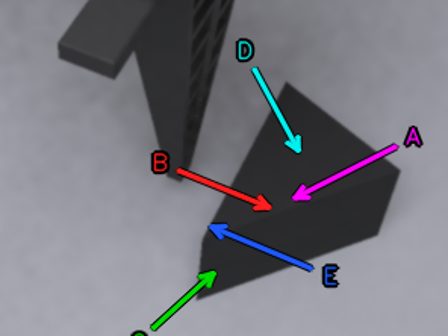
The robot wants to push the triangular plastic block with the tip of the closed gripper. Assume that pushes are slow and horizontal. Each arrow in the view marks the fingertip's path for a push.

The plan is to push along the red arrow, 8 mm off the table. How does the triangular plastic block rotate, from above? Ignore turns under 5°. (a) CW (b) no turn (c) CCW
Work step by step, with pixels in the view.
The push goes from [178, 170] to [268, 207].
In the view, it goes mostly right.
The center of mass is at [290, 195]. Projected to the push's height, it's at [286, 213].
The push's line passes through the center of mass.
Pushing right, through the center of mass, slides it with almost no turn.
Answer: b
